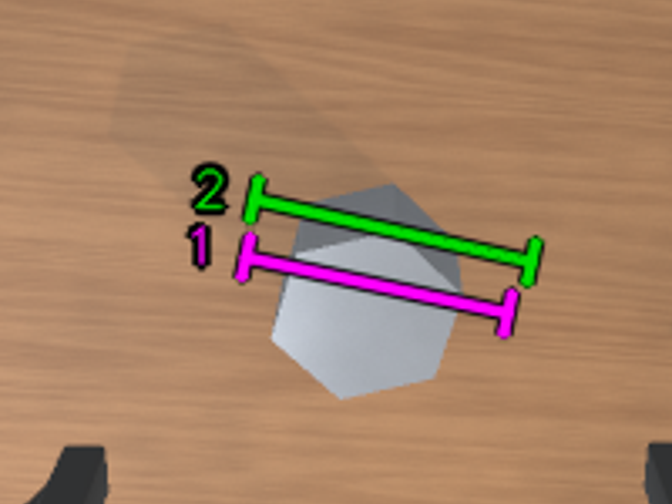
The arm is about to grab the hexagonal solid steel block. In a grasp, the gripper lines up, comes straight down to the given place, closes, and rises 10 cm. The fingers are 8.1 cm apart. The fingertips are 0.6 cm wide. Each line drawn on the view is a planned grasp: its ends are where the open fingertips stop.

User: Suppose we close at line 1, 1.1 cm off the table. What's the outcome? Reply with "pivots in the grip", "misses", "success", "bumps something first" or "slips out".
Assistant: success
